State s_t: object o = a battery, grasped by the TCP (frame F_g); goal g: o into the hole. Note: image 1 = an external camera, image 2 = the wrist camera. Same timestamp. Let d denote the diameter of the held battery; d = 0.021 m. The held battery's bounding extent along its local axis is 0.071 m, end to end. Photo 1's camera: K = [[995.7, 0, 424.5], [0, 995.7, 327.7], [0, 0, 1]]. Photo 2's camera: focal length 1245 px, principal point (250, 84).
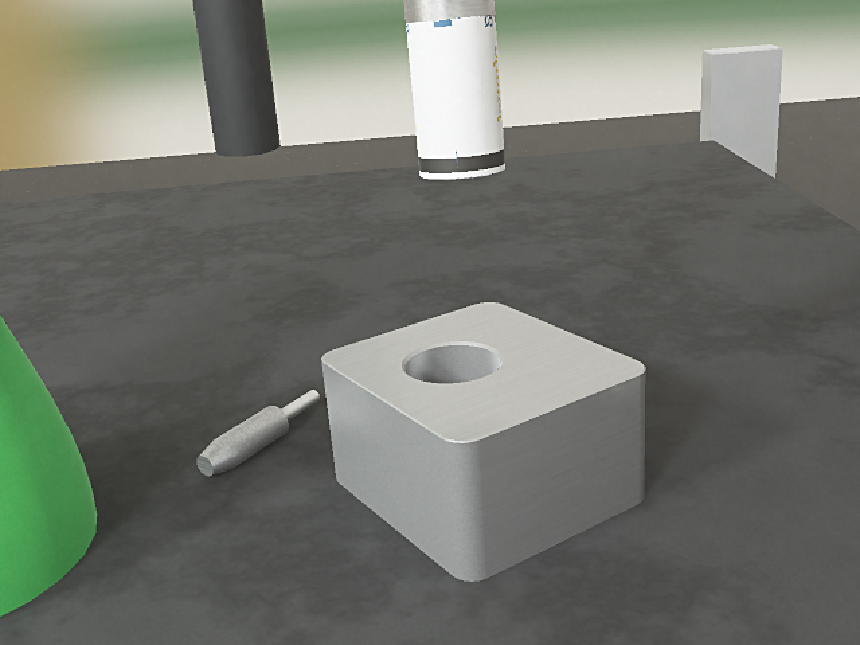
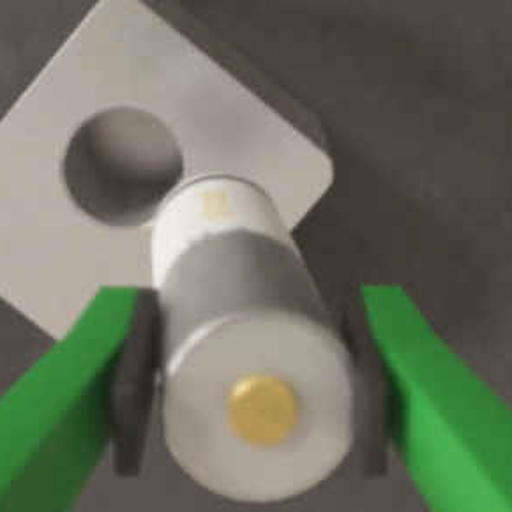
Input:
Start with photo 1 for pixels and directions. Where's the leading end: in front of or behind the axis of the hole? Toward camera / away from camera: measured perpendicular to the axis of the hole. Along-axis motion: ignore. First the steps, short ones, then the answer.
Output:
Photo 1: leading end at (462, 173), hole at (452, 361)
Photo 2: leading end at (218, 236), hole at (123, 169)
Let g be the gap along the axis, d the offset away from photo 1's camera, and s the offset to the right in photo 1
s ≈ 5.6 mm
In photo 1 it looks 45.7 mm out along the axis: 0.91 g + 0.41 d - 0.01 s = 45.7
In photo 2 it looks 18.0 mm across the axis (right is positive): 0.78 d + 0.62 s = 18.0
Solving: g = 41.9 mm, d = 18.6 mm
Answer: behind
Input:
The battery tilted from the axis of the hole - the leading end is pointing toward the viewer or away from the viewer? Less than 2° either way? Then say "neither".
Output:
toward
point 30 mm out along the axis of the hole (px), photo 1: (443, 243)
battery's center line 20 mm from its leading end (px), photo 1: (456, 89)
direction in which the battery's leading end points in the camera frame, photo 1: [0.09, 0.96, 0.28]
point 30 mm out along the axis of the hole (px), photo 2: (105, 213)
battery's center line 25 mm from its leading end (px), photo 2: (229, 282)
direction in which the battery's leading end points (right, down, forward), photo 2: [-0.09, -0.13, 0.99]
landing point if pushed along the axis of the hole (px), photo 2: (223, 171)
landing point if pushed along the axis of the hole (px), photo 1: (472, 330)
